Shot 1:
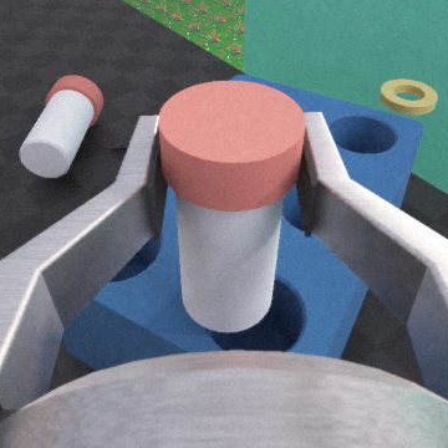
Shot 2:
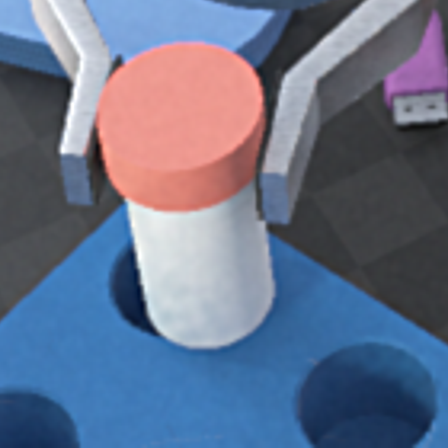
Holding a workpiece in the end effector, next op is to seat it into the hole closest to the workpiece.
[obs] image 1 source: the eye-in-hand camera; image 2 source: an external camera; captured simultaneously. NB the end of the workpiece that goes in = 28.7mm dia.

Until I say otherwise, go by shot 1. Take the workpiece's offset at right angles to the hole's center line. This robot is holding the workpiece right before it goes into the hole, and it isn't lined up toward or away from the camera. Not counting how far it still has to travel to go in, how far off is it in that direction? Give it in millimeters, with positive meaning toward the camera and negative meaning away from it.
-5.2 mm
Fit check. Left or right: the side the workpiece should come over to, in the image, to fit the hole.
Right
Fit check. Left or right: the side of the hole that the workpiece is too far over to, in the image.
Left
